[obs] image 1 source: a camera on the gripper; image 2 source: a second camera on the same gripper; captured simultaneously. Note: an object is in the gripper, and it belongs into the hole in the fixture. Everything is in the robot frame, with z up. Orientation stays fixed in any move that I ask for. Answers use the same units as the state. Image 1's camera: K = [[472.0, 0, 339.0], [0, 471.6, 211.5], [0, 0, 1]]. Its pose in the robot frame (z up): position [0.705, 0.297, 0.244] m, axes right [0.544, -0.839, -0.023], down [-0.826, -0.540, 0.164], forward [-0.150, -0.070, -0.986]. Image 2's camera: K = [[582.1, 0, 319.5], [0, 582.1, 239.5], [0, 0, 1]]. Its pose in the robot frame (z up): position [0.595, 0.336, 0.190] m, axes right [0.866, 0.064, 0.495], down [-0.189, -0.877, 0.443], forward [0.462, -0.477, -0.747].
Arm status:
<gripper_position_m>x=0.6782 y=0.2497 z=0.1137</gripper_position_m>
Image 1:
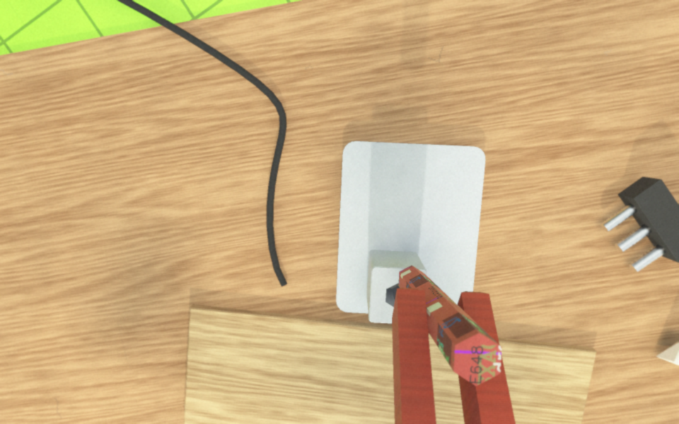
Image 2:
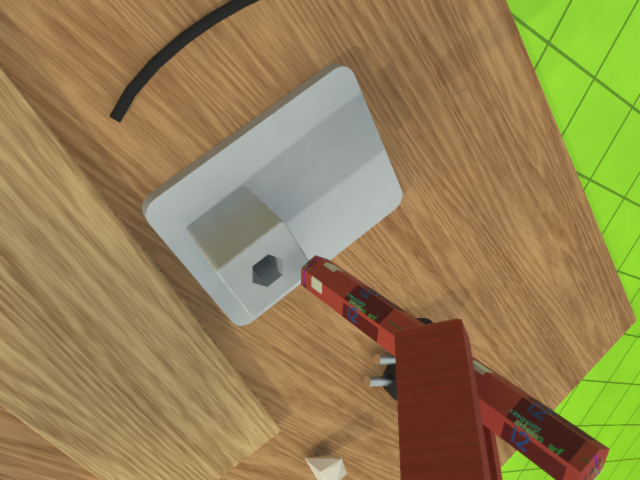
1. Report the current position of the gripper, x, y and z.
x=0.6782 y=0.2497 z=0.1137

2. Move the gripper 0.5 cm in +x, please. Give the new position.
x=0.6832 y=0.2497 z=0.1137
